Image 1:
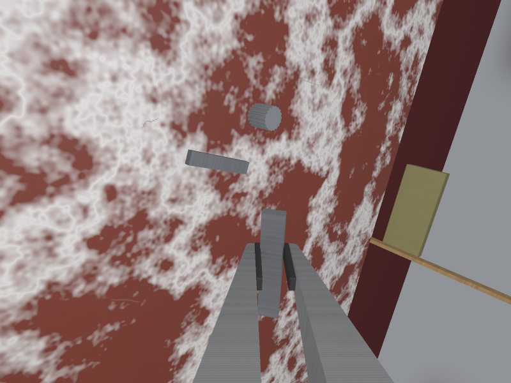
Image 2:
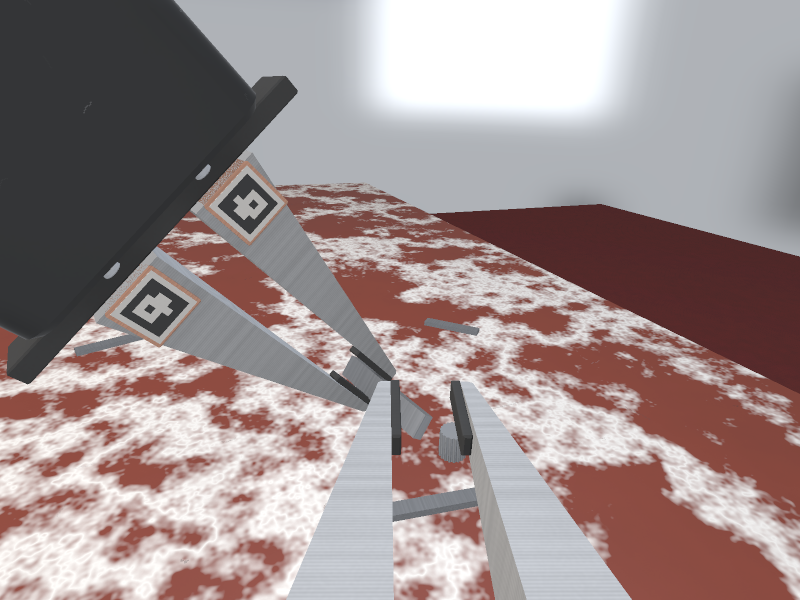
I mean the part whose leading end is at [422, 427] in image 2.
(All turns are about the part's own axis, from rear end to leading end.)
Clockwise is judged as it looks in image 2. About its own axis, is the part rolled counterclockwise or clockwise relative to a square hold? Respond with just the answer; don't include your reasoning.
counterclockwise

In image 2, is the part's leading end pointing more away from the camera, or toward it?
toward

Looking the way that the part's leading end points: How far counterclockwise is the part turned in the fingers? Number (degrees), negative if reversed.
-14

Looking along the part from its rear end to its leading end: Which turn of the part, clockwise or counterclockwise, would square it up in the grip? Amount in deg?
counterclockwise, 14°

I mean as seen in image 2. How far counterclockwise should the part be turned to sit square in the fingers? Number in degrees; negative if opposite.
-14
